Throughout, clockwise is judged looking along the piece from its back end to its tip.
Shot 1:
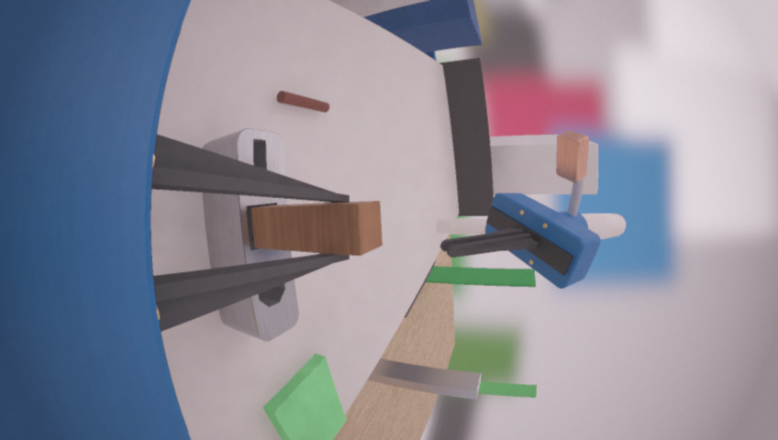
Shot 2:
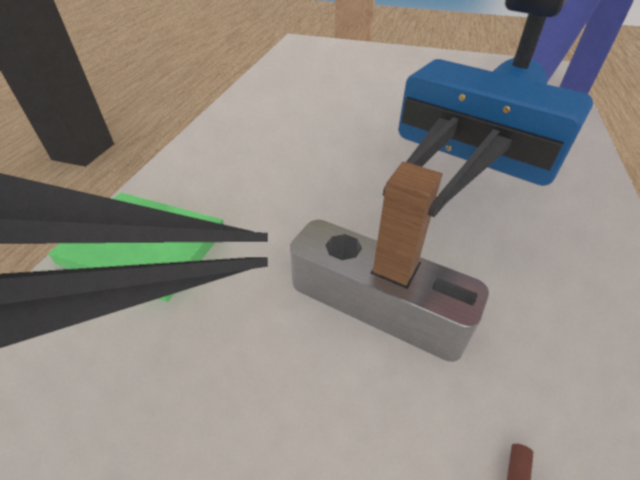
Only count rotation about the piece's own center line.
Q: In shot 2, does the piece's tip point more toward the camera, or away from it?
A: Away
